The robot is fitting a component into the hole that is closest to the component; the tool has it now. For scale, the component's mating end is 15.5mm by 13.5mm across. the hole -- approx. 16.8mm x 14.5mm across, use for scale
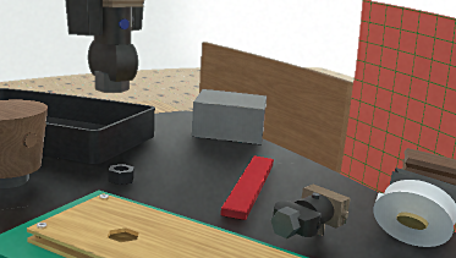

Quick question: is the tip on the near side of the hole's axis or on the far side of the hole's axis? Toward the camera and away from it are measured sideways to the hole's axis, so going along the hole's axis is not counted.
far side

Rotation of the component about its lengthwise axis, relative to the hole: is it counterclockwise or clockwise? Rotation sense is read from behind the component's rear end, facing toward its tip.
clockwise

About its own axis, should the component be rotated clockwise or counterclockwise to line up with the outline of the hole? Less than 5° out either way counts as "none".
counterclockwise

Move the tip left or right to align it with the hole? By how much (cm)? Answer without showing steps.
right, 0.57 cm

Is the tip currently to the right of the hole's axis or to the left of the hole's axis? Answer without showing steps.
left
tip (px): x=112, y=90
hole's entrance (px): x=123, y=234
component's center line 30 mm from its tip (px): x=112, y=24
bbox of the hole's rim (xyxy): [107, 228, 138, 242]
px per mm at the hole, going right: 2.1
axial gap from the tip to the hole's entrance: 6.98 cm
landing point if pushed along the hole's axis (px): x=111, y=229
